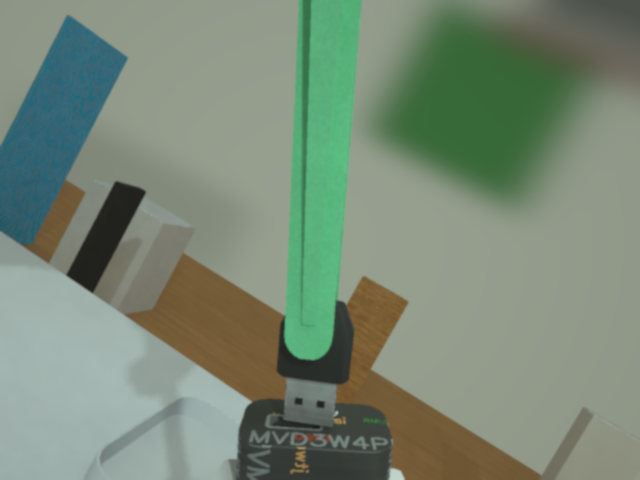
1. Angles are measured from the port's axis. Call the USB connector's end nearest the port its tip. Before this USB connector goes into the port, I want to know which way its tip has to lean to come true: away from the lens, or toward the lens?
Toward the lens
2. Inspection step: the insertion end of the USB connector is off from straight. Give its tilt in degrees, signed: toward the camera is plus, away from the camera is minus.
-5°
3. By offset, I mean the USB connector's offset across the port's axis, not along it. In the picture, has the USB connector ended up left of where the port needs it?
No
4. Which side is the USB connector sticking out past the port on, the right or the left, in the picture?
right
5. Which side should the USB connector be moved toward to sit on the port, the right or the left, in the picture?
left
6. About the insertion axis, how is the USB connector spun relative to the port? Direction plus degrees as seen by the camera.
CW 6°
